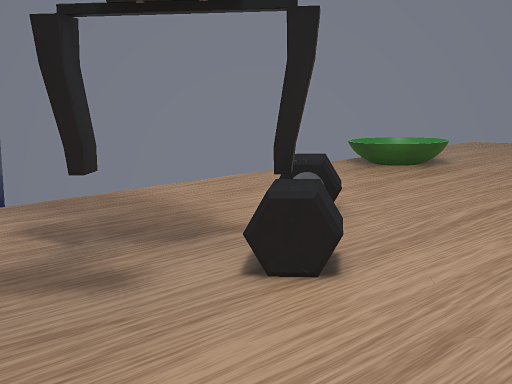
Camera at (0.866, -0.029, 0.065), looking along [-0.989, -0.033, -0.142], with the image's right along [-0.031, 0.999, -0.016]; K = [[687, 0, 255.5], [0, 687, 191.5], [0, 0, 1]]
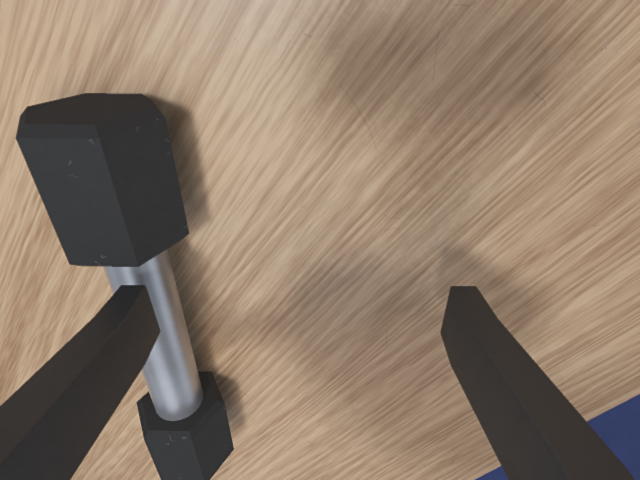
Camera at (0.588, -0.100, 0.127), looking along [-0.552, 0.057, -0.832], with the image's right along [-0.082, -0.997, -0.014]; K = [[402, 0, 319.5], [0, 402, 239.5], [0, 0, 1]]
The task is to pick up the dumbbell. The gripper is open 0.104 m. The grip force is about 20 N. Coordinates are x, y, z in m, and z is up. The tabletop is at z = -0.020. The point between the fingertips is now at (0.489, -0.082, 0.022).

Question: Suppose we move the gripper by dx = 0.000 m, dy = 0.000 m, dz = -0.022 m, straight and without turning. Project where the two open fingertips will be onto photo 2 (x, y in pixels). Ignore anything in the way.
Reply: (172, 272) and (431, 272)

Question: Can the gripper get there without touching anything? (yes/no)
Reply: no
